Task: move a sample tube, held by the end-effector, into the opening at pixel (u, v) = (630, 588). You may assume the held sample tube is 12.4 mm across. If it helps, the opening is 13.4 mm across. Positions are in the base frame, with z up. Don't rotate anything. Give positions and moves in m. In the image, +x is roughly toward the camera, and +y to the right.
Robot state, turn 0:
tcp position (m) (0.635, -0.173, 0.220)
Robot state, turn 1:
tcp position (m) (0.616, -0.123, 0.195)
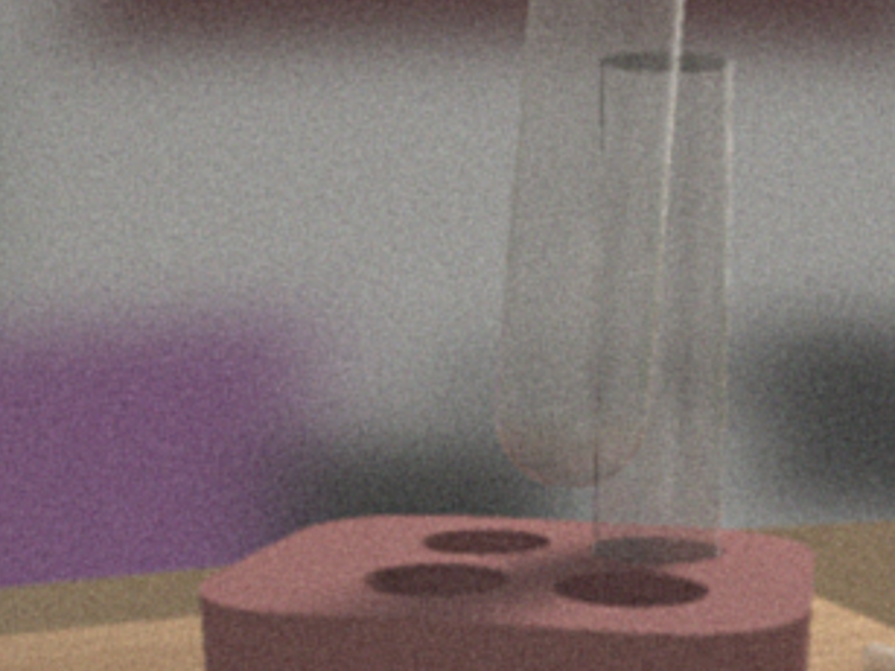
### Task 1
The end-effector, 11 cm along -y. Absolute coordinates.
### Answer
(0.616, -0.233, 0.195)
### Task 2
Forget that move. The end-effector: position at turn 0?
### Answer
(0.635, -0.173, 0.220)
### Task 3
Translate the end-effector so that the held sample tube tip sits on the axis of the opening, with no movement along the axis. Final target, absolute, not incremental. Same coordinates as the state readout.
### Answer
(0.612, -0.117, 0.195)
